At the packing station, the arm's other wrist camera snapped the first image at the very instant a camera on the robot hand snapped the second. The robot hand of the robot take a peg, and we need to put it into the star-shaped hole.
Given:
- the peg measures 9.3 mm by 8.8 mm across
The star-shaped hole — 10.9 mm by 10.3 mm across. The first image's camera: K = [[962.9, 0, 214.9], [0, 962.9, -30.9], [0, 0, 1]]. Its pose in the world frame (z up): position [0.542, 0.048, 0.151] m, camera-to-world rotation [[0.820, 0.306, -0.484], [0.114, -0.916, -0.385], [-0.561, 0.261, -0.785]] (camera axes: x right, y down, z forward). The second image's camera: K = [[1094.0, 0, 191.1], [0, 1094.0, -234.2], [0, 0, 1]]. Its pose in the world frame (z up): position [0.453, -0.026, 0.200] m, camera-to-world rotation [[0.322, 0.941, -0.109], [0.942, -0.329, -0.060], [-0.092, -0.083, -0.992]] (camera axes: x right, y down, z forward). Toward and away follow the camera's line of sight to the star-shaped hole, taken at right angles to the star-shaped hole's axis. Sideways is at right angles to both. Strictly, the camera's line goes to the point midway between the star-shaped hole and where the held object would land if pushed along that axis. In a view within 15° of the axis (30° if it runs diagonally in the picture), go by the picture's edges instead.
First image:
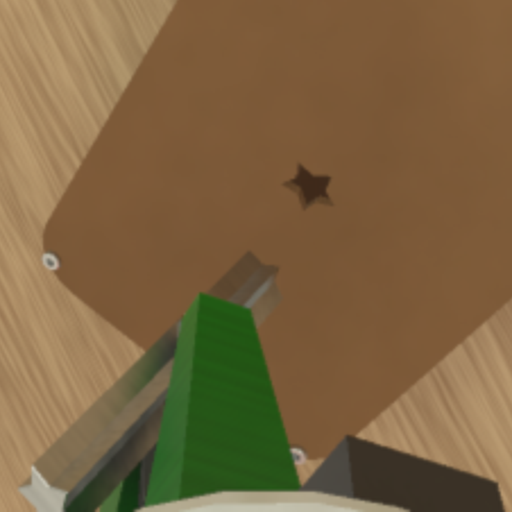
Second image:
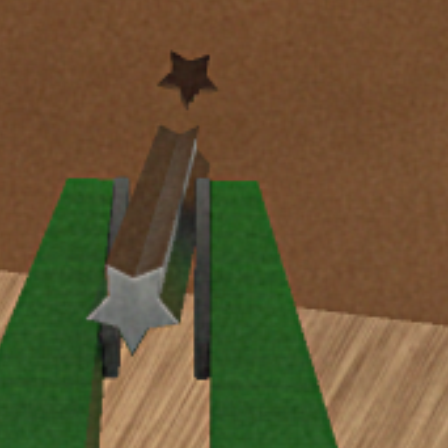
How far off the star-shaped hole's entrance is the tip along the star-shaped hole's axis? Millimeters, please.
26.4 mm

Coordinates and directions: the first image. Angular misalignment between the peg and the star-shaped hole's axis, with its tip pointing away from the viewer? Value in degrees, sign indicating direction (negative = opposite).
2

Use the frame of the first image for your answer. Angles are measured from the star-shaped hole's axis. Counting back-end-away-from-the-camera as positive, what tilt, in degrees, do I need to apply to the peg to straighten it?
2 degrees

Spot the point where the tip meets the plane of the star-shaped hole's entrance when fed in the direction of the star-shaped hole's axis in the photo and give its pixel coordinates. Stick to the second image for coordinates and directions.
[197, 79]

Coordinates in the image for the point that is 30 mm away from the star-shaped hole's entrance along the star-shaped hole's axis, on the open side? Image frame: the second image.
[165, 162]

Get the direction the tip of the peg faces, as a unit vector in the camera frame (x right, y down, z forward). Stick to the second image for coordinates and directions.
[0.08, 0.05, 1.00]

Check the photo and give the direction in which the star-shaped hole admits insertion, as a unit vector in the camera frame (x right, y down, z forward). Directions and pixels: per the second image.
[0.11, -0.12, 0.99]

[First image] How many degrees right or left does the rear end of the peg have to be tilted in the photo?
10° right.

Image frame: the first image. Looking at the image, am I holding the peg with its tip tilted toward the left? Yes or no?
No

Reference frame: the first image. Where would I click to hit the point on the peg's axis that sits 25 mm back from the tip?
[172, 369]

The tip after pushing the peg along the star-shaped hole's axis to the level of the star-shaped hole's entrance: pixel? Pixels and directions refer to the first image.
[313, 183]

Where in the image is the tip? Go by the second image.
[178, 152]

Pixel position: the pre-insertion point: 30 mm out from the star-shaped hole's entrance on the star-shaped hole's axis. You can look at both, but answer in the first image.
[247, 296]

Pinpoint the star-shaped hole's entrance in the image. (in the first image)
[309, 188]

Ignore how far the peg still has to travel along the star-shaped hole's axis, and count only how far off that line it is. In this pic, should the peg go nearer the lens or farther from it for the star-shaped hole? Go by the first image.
Farther

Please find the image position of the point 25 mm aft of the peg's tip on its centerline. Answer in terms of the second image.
[160, 213]

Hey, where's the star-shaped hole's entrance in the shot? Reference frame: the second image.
[188, 78]

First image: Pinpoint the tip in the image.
[260, 276]

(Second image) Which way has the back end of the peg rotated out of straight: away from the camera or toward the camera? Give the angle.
Toward the camera, 10°
